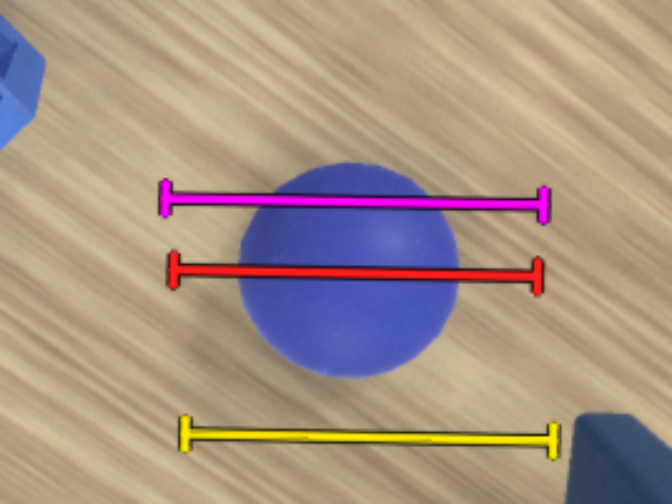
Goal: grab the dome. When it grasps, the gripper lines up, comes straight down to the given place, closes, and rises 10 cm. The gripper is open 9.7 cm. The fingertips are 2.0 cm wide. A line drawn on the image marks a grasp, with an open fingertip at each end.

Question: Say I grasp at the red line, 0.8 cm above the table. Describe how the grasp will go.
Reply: It's held firmly, and lifts cleanly.
